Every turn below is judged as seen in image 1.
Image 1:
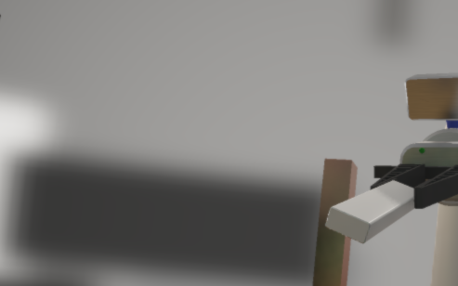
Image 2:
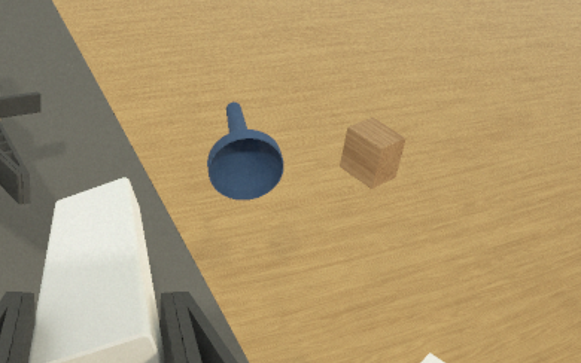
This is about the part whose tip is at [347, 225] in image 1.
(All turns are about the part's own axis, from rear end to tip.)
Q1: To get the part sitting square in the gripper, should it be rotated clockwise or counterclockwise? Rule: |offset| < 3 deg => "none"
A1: counterclockwise
